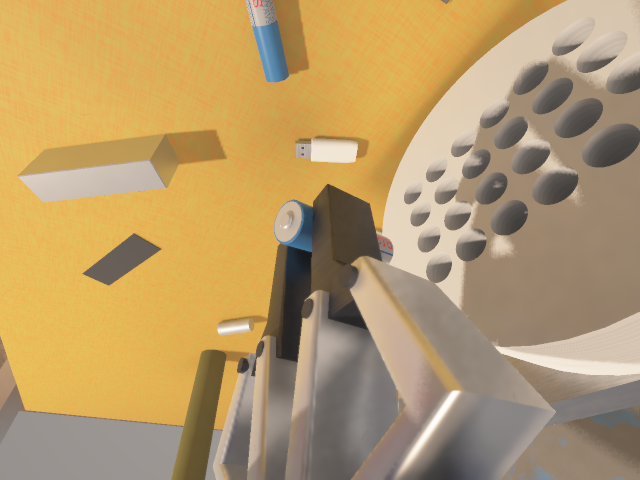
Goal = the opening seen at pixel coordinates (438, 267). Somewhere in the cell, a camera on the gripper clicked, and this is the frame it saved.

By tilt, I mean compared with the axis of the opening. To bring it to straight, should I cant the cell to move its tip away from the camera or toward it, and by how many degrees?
Tip toward the camera, 20°
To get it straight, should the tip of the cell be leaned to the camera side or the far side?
Lean it 20° to the camera side.
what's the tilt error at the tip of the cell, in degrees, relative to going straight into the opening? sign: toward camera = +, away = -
-20°
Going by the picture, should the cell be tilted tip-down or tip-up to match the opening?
tip-down
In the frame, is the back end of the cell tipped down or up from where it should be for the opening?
down
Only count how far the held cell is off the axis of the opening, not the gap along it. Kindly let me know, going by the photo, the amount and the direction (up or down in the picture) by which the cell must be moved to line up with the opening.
Up, 4 mm
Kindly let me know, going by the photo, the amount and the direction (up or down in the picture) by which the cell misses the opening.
Down, 4 mm
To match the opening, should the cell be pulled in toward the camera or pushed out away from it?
Pushed out
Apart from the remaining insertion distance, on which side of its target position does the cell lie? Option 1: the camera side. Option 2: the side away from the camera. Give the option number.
1
